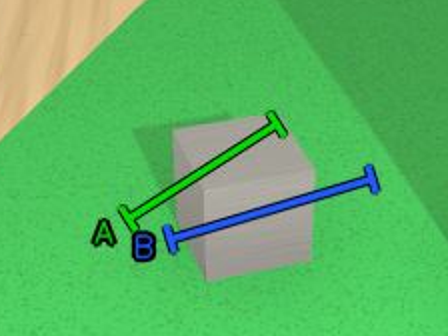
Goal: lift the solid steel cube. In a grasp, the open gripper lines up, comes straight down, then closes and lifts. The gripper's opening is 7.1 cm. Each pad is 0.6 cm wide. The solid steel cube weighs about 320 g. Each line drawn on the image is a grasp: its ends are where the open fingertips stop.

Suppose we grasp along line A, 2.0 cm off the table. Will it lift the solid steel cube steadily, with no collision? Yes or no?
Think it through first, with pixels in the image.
Open fingertips: (128, 218) and (276, 124)
Way in: clear.
The fingers overlap it by 1.5 cm from their tips.
They meet a corner or a slope.
That's too steep for friction to hold.
Answer: No
